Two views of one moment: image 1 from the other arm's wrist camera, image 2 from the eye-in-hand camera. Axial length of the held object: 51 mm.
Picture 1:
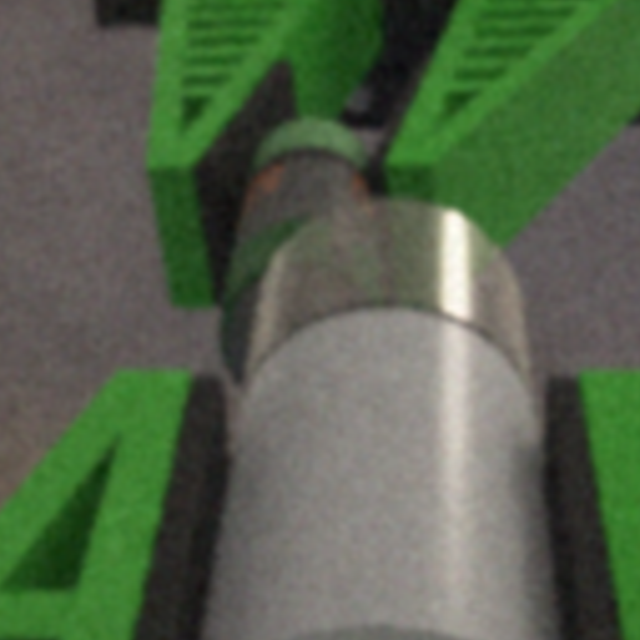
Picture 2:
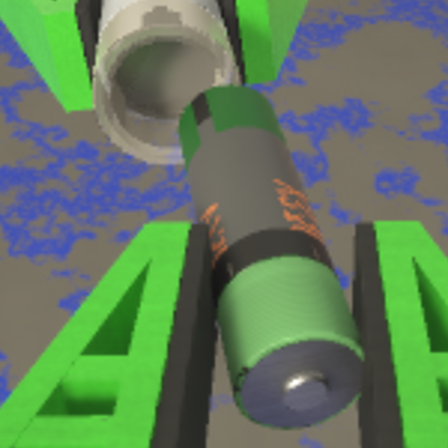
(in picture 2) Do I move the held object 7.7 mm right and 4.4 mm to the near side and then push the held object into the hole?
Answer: Not yet. That move goes the wrong way. Tilt the held object's rear end 2° left and 10° to the near side, pivoting on its leading end. Move the held object 7.7 mm left and 4.4 mm to the near side. Then push it straight in.
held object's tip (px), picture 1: (301, 339)
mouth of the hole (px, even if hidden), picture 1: (390, 315)
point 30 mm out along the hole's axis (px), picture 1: (394, 158)
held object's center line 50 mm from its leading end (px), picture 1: (312, 179)
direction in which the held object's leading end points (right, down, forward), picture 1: [0.04, 0.42, -0.90]
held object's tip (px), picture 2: (227, 127)
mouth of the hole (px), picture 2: (168, 98)
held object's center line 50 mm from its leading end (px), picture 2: (303, 386)
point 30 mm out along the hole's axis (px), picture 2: (176, 189)
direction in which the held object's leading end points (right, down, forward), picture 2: [-0.22, -0.62, 0.75]
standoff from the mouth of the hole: 3.3 mm
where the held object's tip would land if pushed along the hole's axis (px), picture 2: (225, 118)
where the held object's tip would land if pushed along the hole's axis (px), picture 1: (299, 360)

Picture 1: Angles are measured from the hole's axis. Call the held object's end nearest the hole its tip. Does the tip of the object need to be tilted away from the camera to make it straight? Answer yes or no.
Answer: yes

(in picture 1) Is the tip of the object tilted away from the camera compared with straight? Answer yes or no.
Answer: no
